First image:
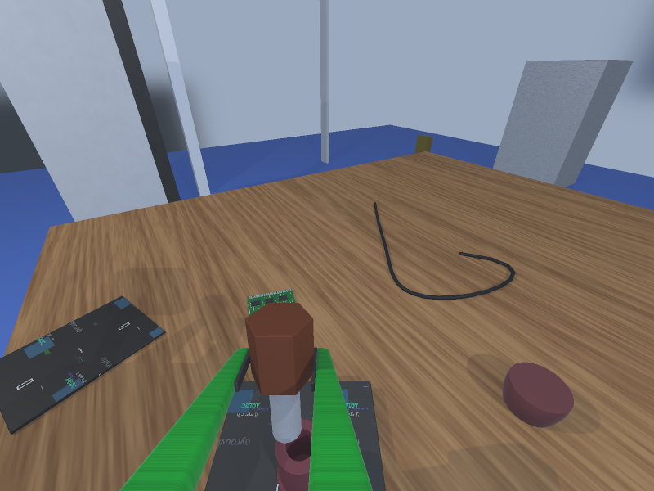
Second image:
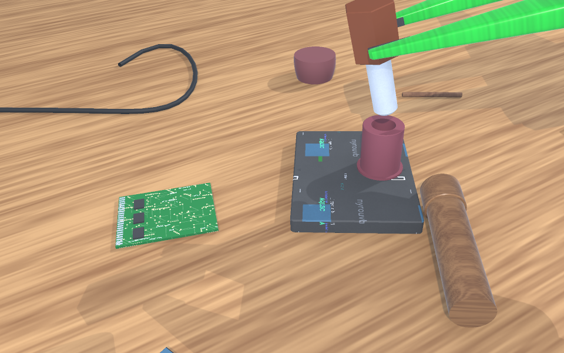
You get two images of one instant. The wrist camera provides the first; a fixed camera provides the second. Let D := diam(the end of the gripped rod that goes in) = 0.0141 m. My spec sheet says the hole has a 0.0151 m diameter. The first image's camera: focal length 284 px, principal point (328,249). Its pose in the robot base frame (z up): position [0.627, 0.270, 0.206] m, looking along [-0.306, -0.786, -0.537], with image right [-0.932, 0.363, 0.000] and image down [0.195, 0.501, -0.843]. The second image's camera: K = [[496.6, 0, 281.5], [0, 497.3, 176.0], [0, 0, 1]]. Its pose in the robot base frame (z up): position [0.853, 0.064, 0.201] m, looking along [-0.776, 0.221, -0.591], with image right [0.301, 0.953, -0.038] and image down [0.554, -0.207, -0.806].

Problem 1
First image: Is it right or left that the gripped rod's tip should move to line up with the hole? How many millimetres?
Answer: 5.5 mm right

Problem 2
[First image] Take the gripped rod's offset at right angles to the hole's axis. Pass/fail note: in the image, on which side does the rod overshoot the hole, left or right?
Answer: Left

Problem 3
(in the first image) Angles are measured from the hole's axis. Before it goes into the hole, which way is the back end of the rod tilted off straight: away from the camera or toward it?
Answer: The back end is tilted 12° away from the camera.

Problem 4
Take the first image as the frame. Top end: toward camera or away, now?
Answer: away

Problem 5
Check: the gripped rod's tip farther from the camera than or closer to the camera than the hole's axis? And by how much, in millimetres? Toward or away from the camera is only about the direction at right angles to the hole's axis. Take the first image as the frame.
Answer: 1.5 mm farther

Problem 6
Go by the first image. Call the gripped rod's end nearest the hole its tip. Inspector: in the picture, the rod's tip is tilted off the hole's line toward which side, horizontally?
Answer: Left

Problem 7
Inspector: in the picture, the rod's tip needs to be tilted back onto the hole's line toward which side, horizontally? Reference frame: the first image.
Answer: Right
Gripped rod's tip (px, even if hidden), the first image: (287,431)
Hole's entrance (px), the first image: (300,444)
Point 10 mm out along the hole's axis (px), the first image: (299,434)
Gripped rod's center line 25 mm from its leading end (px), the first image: (284,393)
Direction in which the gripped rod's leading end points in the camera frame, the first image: [0.00, 0.94, 0.34]
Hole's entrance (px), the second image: (383,124)
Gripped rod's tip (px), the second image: (386,111)
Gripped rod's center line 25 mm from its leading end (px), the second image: (380,73)
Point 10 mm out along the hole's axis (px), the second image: (384,110)
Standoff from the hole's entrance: 12.5 mm
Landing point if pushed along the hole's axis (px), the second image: (384,129)
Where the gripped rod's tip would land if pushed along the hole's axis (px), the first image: (289,443)
